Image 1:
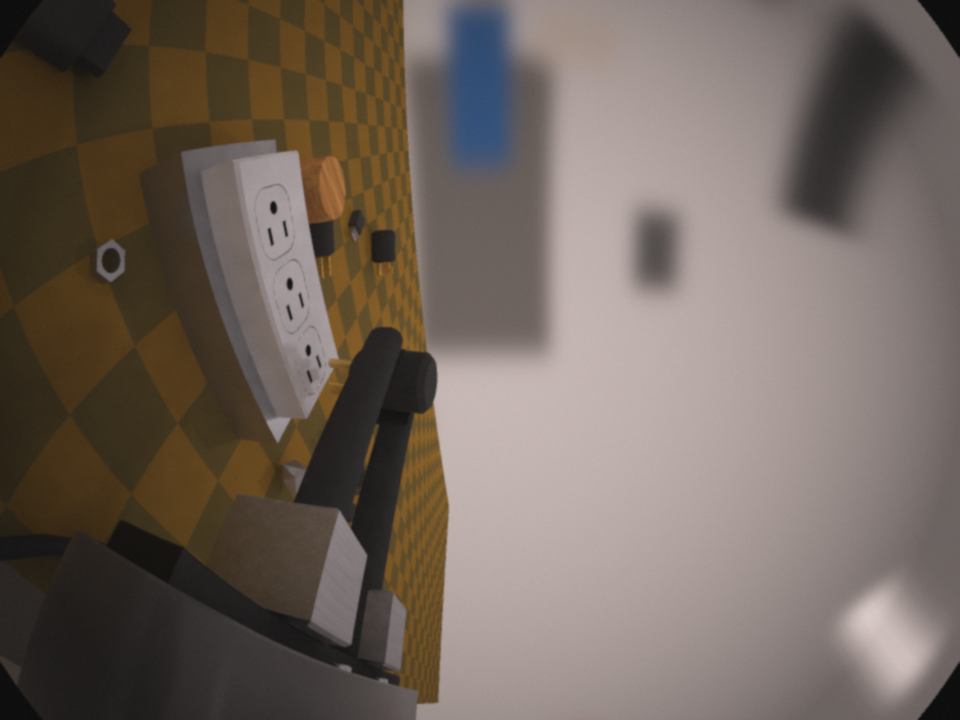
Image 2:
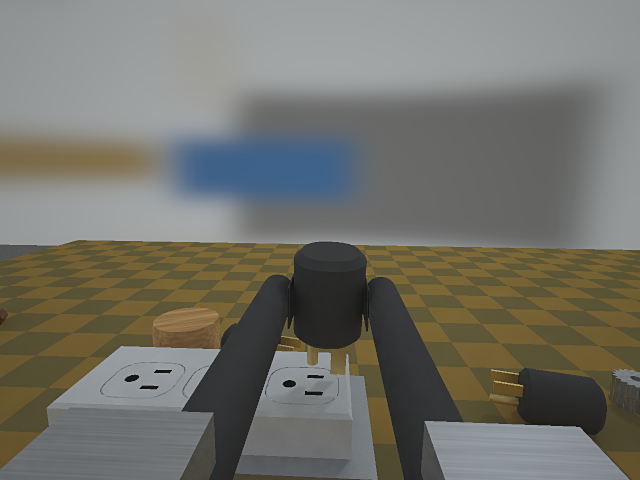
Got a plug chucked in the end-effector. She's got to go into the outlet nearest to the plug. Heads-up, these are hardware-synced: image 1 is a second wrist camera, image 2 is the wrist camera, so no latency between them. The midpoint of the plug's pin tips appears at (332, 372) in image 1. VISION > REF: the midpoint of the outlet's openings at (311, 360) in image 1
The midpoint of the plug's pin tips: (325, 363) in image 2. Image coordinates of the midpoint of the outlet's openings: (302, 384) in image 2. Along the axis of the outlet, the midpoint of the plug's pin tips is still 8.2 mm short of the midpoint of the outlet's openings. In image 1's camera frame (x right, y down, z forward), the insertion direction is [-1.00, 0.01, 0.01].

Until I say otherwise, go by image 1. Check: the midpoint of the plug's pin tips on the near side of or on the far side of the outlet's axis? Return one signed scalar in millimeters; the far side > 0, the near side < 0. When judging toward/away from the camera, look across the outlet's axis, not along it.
+8
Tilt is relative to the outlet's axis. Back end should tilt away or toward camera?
away
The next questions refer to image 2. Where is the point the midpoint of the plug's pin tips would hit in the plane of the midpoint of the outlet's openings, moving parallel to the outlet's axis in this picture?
(325, 380)
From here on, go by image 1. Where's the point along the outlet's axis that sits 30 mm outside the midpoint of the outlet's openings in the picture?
(367, 359)
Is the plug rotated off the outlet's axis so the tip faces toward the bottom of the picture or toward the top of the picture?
Up
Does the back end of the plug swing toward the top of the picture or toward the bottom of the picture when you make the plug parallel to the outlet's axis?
Up
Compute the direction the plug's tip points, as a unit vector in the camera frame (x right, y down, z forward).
[-0.99, -0.09, 0.12]
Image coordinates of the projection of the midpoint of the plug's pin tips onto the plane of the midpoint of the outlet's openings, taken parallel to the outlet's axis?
(319, 372)
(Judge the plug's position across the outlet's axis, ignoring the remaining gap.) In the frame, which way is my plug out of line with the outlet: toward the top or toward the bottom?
bottom
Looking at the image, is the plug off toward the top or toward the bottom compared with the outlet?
It's off toward the bottom of the image.
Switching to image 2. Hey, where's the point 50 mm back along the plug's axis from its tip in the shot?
(330, 257)
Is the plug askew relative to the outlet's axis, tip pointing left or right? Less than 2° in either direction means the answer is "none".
none
